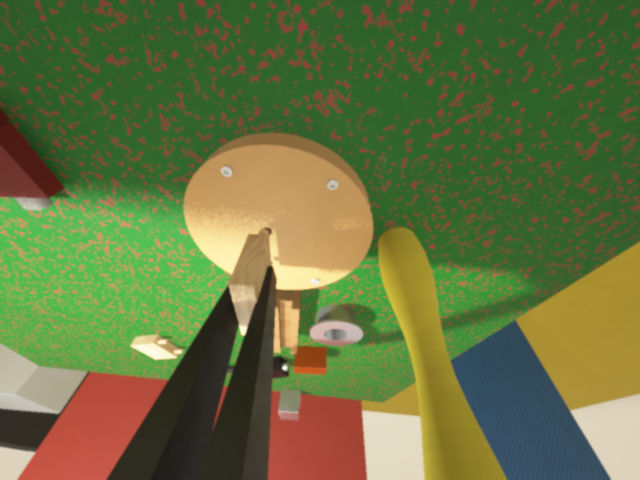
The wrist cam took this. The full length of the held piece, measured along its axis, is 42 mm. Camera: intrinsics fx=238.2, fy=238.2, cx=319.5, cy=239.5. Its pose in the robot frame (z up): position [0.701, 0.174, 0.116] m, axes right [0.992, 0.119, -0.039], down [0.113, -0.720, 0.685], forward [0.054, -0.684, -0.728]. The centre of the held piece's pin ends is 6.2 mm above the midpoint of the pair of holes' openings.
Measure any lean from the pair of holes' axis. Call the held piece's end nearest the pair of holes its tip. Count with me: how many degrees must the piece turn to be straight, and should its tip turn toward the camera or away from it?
3 degrees, toward the camera.
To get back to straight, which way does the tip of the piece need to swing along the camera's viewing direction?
Toward the camera
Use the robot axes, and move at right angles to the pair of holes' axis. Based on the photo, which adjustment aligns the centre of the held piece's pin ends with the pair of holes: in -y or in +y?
-y
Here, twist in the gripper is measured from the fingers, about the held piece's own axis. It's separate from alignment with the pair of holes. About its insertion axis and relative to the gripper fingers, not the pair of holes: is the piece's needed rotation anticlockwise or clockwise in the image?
anticlockwise
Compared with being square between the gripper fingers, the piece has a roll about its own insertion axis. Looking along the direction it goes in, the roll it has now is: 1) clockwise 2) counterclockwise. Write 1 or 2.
1
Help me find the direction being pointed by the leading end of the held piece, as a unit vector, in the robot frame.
[0.00, -0.05, -1.00]
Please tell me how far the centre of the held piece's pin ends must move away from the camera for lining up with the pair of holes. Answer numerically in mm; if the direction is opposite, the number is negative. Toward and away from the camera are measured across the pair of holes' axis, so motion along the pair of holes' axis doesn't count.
+4.7
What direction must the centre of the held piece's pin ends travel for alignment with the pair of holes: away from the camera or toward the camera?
away
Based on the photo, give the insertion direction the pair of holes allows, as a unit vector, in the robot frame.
[0.00, 0.00, -1.00]
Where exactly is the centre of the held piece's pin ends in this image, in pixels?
(265, 250)
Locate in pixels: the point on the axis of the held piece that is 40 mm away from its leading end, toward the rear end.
(248, 310)
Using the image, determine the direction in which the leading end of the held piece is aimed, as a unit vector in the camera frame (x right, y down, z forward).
[0.03, -0.65, 0.76]
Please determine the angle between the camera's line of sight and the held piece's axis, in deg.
45 degrees
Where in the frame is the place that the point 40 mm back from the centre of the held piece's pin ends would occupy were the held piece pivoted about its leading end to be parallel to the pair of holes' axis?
(248, 312)
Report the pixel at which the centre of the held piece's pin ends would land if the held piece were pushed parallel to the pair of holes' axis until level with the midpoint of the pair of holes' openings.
(267, 242)
